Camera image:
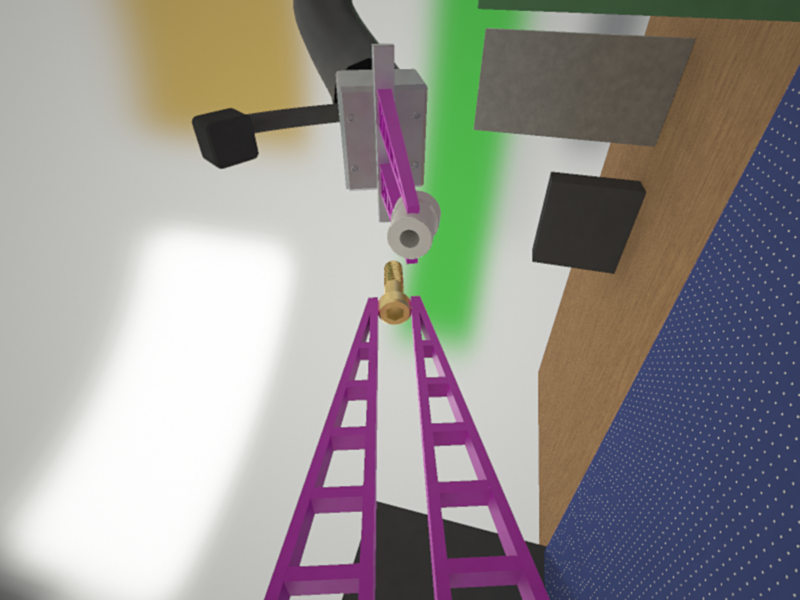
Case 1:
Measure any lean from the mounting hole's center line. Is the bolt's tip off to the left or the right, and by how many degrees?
The left, 11°

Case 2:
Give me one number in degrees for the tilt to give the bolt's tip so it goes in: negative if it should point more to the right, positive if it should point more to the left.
-11°

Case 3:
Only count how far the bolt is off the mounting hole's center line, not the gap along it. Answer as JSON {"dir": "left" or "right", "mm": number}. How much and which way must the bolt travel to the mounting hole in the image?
{"dir": "right", "mm": 3}

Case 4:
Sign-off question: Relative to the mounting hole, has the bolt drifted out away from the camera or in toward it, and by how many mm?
Out away from the camera, 6 mm

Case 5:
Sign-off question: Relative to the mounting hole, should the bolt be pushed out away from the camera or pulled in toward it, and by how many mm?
In toward the camera, 6 mm

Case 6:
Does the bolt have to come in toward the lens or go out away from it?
in
